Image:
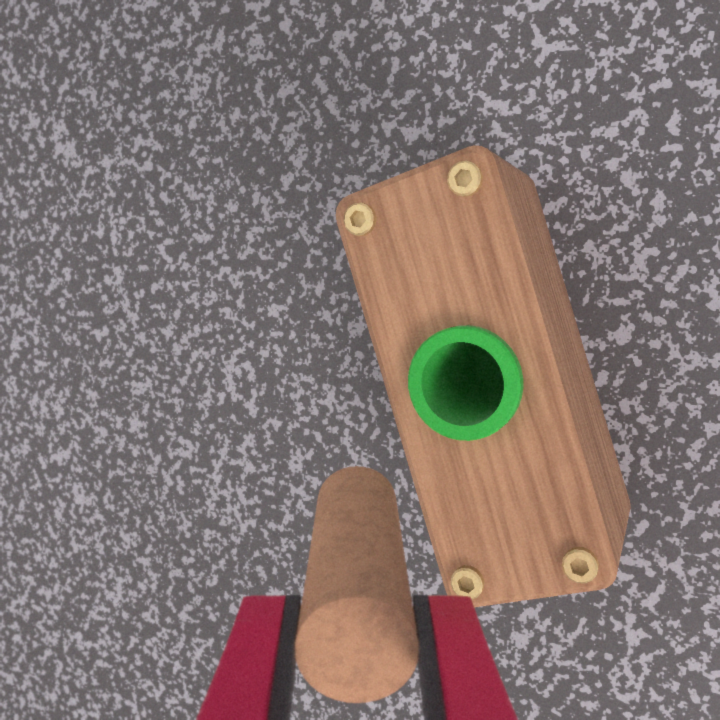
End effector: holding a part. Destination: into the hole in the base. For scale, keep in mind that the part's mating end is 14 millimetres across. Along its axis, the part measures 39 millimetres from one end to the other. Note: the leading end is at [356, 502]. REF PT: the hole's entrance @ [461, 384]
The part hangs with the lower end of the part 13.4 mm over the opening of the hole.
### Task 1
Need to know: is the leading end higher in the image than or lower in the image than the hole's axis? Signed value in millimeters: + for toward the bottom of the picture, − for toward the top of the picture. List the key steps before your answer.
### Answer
Leading end at [356, 502], hole at [461, 384]
Gap along the axis ≈ 13.4 mm
Pushed straight in, it lands at [385, 482]
Its miss has a component of 104.5 px toward the bottom of the picture
Scale that way ≈ 5.45 px/mm
Offset = 104.5 / 5.45 = 19.2 mm
=> 19.2
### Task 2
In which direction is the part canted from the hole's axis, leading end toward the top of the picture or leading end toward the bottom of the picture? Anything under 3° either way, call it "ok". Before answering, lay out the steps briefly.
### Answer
Leading end at [356, 502]
30 mm back along its center line: [356, 608]
If it were straight, that would be at [268, 564]
The difference has a component of 37.4 px toward the bottom of the picture
At about 7.29 px/mm, that's 37.4 / 7.29 = 5.1 mm
Its back end leans asin(5.1 / 30) = 10° that way, so its leading end points toward the top of the picture
=> Up
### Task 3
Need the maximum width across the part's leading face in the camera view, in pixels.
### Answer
78 px
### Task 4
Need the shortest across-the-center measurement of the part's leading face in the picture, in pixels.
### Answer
71 px
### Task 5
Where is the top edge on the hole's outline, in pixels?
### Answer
[462, 342]
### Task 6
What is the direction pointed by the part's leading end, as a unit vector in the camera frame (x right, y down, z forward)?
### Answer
[0.00, -0.28, 0.96]
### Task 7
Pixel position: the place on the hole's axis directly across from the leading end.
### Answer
[439, 395]
